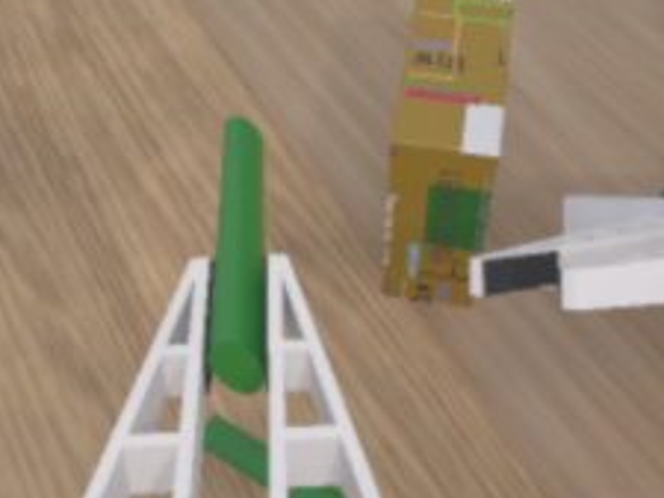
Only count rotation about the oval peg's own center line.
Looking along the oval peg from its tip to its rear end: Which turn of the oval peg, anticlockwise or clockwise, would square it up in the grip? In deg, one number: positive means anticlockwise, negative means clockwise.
27.0

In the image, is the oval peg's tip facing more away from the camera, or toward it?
away

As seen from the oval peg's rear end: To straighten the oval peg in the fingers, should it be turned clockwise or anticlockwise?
clockwise

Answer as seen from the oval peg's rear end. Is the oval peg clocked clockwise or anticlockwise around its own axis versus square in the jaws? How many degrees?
27.0° anticlockwise
